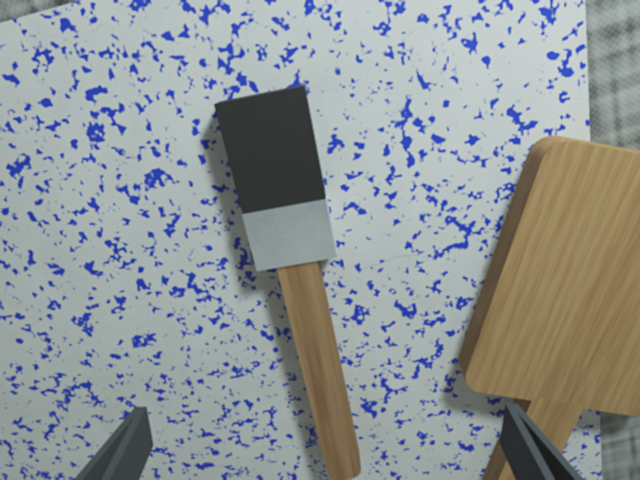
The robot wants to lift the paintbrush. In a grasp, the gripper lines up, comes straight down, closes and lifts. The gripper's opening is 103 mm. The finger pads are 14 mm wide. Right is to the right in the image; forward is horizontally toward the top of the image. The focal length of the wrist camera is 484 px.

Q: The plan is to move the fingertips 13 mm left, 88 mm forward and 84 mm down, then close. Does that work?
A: Yes

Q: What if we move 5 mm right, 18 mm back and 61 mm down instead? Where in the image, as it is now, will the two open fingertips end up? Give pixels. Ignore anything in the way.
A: (214, 355) and (457, 353)

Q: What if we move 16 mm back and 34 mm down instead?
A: (186, 394) and (464, 391)

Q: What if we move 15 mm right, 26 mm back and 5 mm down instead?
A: (213, 478) and (532, 476)

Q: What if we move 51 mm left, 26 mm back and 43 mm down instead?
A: (66, 398) and (326, 396)

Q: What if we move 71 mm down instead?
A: (205, 305) and (444, 303)

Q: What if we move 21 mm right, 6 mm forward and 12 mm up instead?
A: (210, 440) and (599, 438)

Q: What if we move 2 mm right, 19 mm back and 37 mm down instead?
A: (195, 393) and (467, 391)
